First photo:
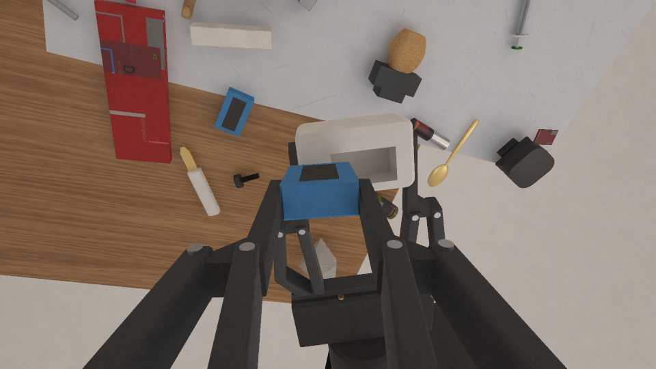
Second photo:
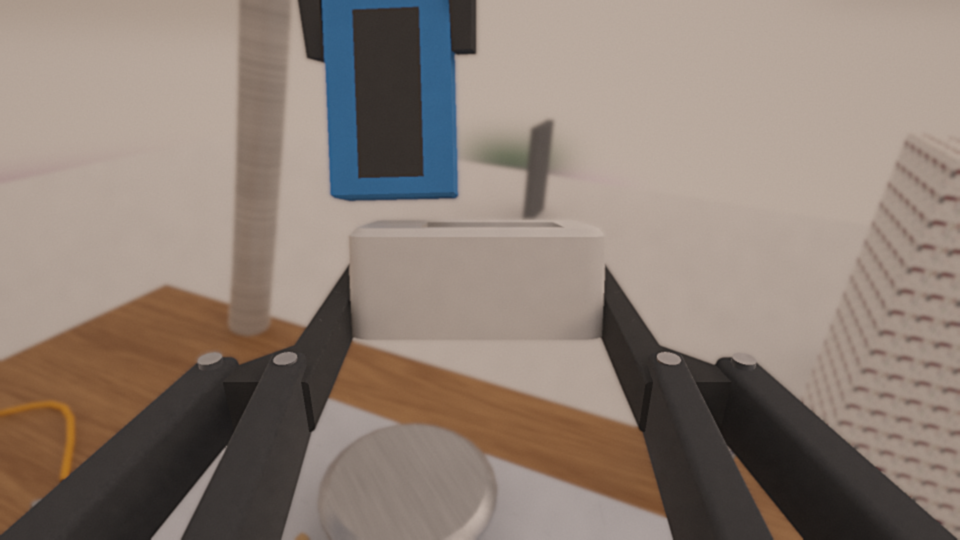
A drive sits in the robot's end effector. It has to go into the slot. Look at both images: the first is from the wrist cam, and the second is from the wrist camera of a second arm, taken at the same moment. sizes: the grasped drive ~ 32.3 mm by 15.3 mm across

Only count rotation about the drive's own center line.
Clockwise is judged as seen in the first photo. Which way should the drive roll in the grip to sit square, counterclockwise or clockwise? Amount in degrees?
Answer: 3° clockwise
